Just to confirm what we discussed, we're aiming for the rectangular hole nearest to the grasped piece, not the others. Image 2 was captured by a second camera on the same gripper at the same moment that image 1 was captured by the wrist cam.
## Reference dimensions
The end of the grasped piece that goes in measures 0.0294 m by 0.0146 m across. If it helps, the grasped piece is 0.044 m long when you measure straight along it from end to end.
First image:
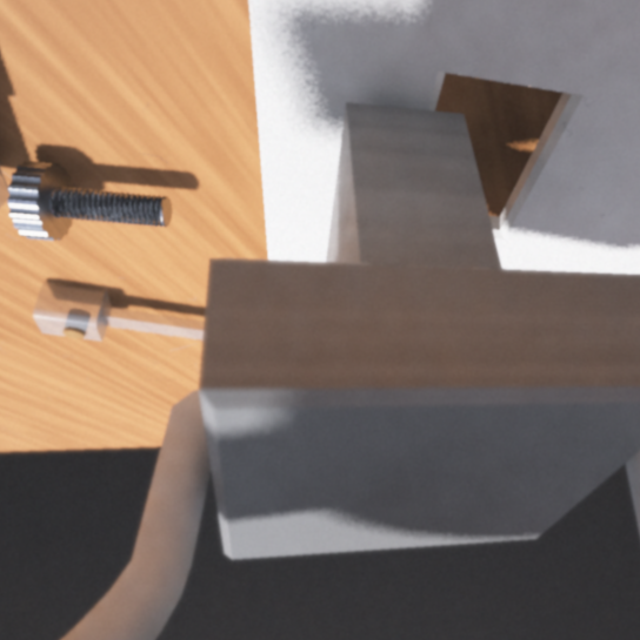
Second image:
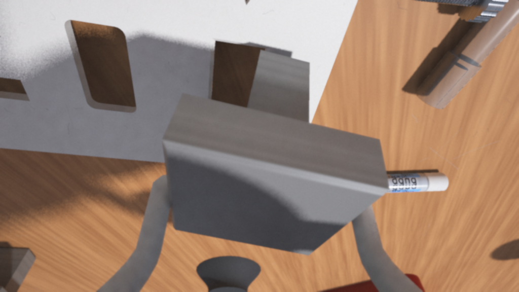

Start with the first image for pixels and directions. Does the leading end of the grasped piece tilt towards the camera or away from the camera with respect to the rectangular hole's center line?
Away
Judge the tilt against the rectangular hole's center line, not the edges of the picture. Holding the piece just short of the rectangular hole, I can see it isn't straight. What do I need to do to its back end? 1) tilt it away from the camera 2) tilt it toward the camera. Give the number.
1
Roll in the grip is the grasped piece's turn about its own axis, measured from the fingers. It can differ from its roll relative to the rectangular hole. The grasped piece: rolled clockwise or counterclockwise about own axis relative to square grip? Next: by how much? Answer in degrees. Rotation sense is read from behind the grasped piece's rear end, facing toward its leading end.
11.7 deg clockwise
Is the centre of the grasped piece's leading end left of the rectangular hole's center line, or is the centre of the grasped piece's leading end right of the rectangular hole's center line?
Left
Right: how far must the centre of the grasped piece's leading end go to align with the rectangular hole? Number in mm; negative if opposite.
13
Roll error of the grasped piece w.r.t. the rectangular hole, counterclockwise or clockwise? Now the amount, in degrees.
2.1 deg clockwise
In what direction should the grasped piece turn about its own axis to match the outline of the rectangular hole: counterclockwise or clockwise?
Counterclockwise
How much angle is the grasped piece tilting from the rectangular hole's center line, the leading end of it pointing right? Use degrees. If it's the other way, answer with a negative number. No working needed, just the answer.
-9.0
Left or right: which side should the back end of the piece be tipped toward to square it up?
Left
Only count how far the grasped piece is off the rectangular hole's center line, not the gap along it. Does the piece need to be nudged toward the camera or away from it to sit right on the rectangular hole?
Toward it
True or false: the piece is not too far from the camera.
False
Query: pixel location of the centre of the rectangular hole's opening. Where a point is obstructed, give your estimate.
(477, 170)
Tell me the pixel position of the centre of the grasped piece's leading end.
(386, 190)
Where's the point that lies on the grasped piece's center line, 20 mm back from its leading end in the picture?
(400, 304)
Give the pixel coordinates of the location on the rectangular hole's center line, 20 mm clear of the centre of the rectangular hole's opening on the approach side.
(477, 294)
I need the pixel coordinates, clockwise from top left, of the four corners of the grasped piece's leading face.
(354, 105), (450, 114), (410, 254), (333, 251)
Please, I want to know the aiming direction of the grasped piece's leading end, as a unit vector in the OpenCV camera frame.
[-0.12, -0.82, 0.56]
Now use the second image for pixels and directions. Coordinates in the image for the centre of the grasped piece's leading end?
(273, 91)
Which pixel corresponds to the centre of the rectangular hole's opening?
(235, 89)
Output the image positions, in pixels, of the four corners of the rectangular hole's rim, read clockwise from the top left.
(214, 41), (266, 49), (251, 126), (209, 122)
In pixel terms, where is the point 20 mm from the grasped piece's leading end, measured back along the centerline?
(267, 137)
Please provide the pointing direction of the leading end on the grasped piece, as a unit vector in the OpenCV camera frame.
[0.12, -0.78, 0.62]
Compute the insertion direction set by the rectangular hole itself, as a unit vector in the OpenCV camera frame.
[-0.04, -0.68, 0.73]
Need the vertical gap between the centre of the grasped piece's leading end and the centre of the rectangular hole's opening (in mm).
3
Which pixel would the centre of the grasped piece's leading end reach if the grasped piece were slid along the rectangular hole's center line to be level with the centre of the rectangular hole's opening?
(272, 86)
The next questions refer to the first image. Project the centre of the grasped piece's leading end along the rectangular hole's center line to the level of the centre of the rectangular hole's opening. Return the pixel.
(387, 171)
